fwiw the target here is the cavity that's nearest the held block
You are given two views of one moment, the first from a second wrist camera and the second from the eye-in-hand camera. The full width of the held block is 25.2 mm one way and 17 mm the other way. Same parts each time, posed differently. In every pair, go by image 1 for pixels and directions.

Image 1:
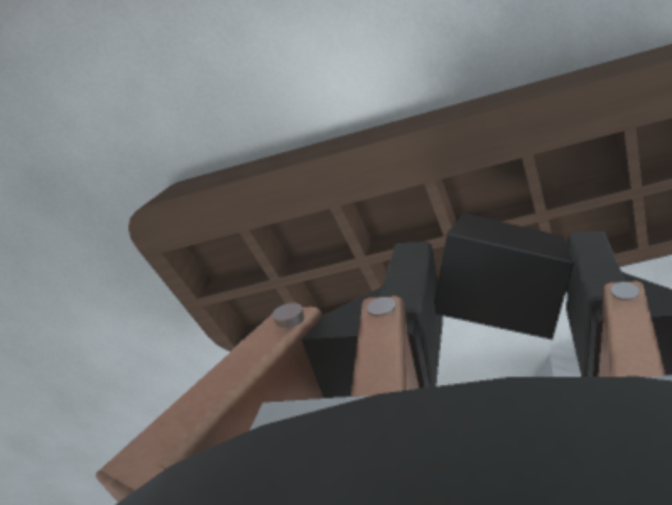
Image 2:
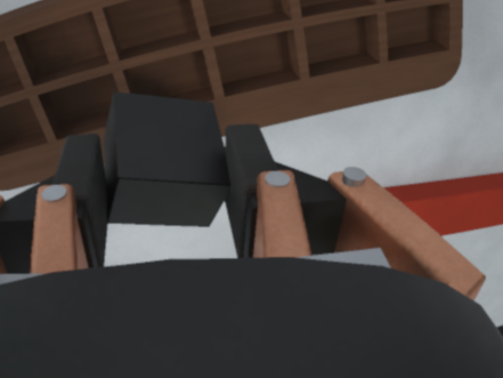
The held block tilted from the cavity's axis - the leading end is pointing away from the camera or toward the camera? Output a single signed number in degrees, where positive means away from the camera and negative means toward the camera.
+17
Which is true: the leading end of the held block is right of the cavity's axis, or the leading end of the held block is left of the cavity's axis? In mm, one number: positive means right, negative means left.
+4.6
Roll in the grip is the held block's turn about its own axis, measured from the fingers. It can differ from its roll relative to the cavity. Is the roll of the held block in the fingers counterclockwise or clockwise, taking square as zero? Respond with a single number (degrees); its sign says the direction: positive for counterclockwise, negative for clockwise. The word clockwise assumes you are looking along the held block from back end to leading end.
-16
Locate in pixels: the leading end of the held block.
(506, 257)
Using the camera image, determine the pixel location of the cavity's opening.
(486, 197)
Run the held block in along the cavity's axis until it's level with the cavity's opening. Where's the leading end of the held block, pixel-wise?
(502, 206)
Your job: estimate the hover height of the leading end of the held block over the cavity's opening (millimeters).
30.1 mm

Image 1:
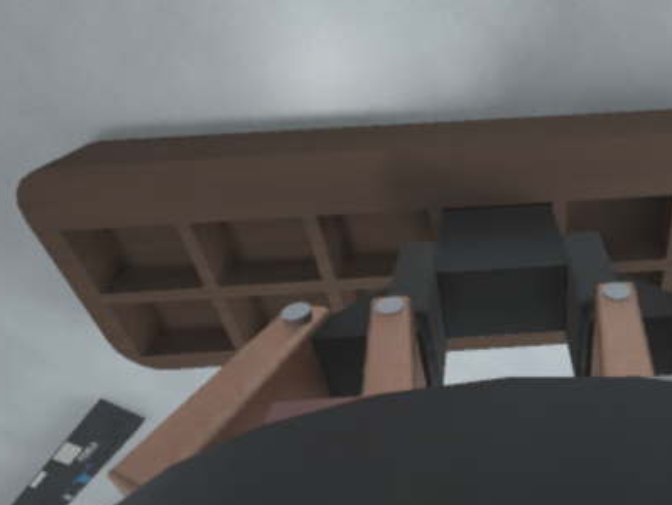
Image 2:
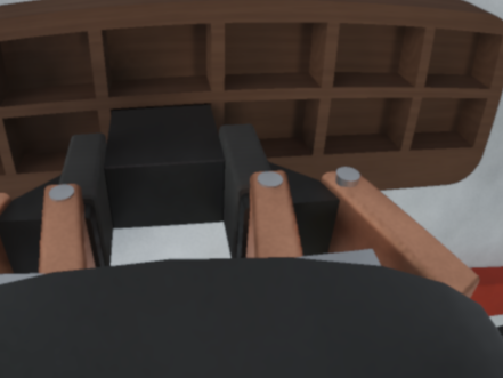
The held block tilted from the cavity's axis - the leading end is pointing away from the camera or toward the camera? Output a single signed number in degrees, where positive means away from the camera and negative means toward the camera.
0
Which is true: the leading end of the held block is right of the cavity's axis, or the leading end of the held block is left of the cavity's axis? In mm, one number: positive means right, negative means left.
0.0
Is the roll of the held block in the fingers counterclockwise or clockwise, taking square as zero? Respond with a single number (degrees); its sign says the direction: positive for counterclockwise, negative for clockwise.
0
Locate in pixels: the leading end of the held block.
(500, 239)
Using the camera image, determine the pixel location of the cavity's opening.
(500, 238)
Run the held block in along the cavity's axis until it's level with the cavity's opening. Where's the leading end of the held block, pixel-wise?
(500, 238)
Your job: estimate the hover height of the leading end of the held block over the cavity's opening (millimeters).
0.1 mm
